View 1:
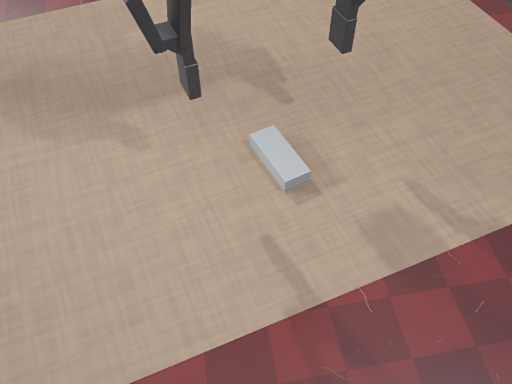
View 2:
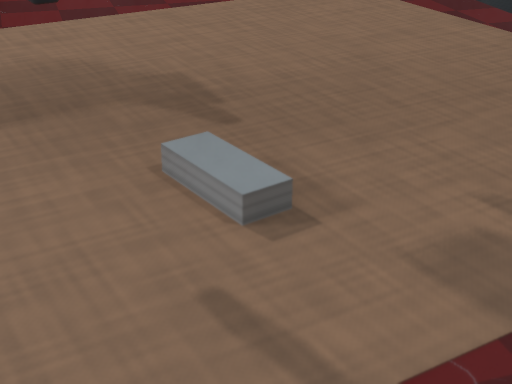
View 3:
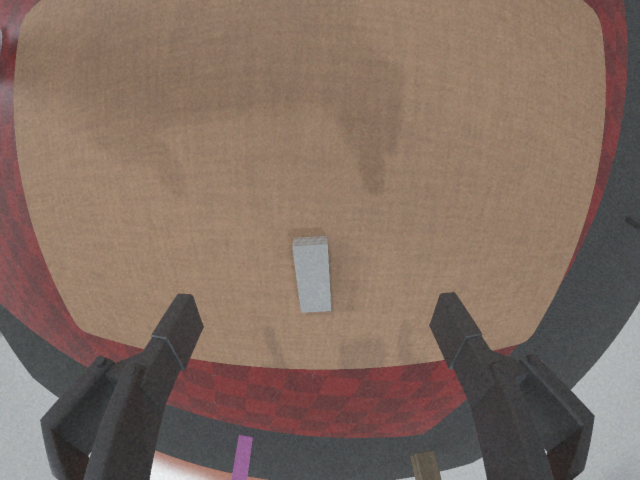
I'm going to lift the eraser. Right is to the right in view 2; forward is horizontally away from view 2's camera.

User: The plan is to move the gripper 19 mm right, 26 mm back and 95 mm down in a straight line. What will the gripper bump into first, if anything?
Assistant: The table
